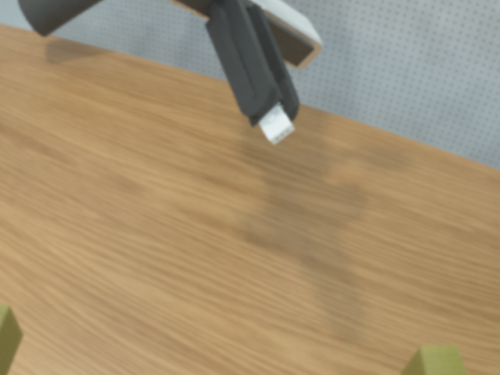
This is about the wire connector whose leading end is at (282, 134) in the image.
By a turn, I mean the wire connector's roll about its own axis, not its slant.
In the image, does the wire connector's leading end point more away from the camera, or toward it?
Toward
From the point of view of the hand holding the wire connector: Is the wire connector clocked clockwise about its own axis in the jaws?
No
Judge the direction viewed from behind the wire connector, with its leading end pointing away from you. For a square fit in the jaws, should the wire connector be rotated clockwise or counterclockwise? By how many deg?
Clockwise, 17°
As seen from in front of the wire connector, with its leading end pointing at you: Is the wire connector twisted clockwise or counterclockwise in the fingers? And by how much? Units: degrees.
Clockwise, 17°
